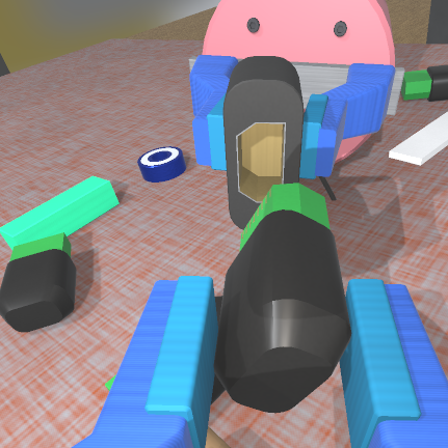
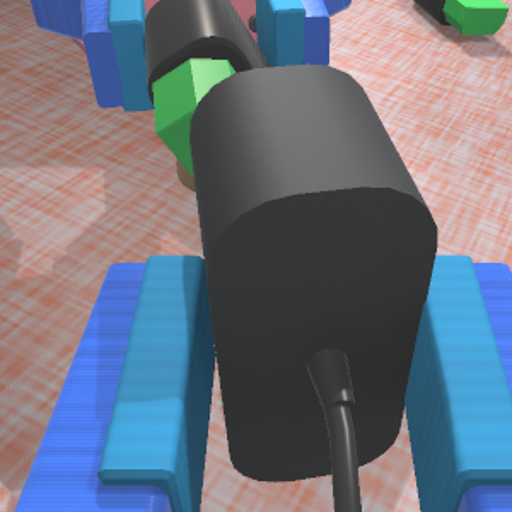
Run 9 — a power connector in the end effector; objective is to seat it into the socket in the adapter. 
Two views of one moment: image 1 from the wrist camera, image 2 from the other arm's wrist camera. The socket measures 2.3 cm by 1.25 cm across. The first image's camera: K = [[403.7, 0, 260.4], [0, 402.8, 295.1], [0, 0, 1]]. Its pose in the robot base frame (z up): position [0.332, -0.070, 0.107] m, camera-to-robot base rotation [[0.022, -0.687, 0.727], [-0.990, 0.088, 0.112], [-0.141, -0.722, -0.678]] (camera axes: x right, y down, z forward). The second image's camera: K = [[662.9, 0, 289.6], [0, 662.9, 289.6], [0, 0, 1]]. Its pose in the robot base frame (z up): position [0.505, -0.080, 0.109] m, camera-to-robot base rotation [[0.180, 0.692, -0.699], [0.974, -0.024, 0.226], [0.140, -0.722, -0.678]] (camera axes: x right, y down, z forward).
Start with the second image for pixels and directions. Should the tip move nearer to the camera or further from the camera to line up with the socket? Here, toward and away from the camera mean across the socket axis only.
nearer

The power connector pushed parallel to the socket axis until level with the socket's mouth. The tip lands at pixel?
[252, 257]

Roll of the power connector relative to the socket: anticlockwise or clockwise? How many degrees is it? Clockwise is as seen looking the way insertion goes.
clockwise, 29 deg

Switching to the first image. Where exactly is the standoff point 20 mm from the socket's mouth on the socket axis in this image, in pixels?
[258, 202]

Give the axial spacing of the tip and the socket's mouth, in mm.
21 mm

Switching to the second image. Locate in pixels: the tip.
[233, 167]

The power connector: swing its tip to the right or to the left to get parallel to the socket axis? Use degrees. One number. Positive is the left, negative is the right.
0

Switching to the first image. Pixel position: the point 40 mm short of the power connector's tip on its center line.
[278, 346]

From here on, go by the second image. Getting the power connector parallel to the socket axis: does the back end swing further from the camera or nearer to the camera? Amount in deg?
0 deg

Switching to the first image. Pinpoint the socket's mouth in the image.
[260, 165]

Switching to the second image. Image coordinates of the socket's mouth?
[288, 227]

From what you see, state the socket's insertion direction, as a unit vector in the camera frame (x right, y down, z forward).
[0.18, 0.69, -0.70]

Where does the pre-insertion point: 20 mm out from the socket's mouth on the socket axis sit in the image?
[264, 143]

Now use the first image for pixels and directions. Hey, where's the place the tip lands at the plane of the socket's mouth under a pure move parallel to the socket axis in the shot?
[277, 179]

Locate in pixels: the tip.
[277, 220]

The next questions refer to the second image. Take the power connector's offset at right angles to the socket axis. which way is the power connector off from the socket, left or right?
left

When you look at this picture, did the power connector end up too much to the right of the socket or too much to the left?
left

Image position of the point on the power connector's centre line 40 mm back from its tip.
[210, 54]
